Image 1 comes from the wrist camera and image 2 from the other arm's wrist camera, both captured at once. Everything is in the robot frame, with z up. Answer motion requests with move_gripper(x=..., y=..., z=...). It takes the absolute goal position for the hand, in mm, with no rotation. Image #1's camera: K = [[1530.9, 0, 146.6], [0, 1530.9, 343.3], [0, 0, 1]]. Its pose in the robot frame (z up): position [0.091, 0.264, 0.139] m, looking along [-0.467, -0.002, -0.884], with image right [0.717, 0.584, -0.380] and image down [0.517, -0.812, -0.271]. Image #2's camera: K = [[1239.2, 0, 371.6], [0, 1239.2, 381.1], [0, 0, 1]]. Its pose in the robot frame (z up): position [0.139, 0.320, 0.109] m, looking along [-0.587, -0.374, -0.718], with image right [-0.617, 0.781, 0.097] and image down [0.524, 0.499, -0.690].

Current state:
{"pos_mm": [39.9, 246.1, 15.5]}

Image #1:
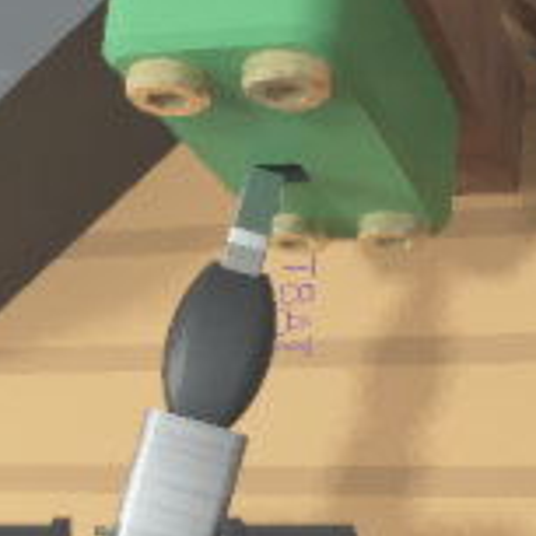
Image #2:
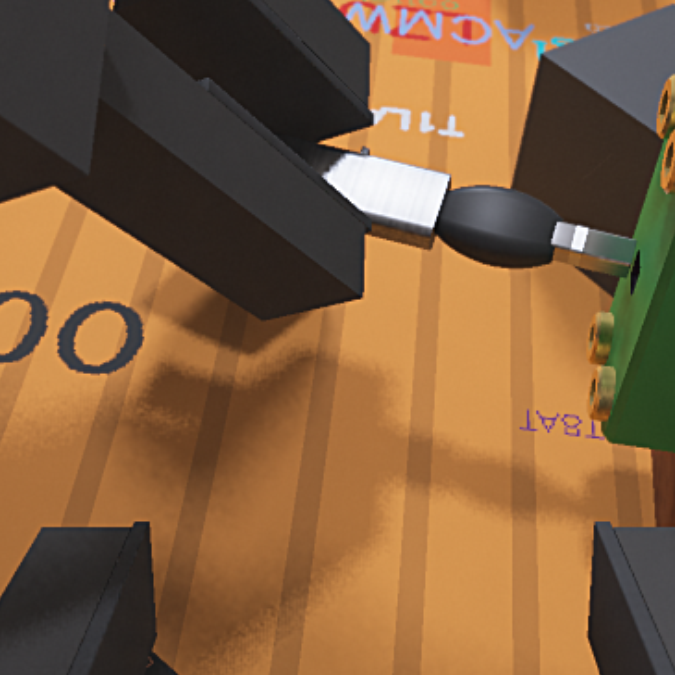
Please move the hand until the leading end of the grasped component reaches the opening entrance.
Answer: move_gripper(x=40.7, y=247.2, z=14.6)
